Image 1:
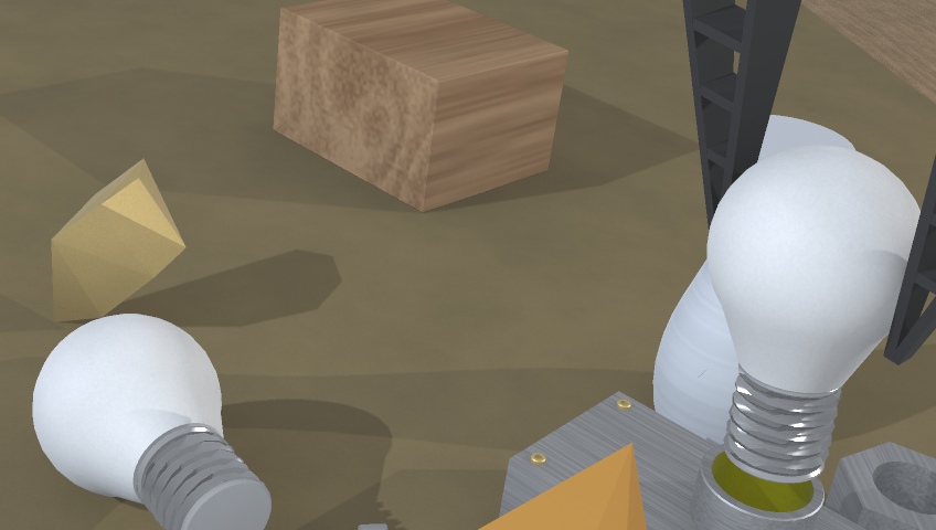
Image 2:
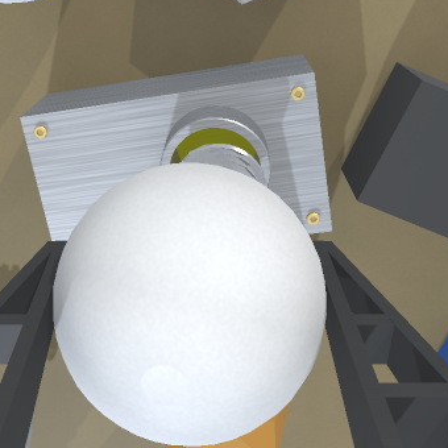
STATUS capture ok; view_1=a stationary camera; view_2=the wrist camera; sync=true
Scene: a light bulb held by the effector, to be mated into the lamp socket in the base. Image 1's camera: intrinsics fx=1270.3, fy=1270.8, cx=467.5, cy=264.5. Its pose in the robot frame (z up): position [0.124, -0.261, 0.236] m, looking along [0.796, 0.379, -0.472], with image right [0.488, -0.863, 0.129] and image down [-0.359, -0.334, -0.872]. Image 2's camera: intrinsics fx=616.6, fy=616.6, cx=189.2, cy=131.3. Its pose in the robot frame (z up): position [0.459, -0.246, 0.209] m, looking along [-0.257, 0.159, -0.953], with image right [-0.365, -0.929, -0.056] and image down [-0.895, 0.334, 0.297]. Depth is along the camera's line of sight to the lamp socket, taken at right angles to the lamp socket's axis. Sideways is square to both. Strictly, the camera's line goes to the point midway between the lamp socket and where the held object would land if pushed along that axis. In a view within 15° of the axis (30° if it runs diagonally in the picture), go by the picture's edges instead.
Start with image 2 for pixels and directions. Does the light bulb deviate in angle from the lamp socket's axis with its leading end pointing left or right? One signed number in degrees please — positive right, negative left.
5
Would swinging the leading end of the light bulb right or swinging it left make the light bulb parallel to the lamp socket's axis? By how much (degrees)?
5° left
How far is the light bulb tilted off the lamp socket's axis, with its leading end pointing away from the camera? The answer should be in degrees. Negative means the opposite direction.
1
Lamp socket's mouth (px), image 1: [762, 478]
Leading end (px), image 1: [773, 457]
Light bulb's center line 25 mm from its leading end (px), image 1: [791, 370]
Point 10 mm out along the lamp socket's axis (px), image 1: [771, 447]
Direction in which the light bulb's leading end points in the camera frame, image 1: [-0.08, 0.91, 0.40]
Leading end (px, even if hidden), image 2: [220, 185]
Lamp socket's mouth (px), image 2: [215, 171]
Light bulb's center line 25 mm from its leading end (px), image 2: [209, 224]
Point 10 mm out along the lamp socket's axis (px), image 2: [214, 184]
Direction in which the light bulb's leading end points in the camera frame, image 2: [0.15, -0.28, 0.95]
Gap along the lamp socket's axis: 8.4 mm
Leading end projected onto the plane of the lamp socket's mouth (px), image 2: [221, 174]
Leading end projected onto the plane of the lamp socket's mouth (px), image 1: [765, 483]
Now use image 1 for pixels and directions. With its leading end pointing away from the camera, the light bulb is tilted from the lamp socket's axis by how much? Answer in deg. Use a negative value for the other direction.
-3
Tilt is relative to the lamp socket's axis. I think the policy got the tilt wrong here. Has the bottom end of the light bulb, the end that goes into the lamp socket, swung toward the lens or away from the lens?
toward
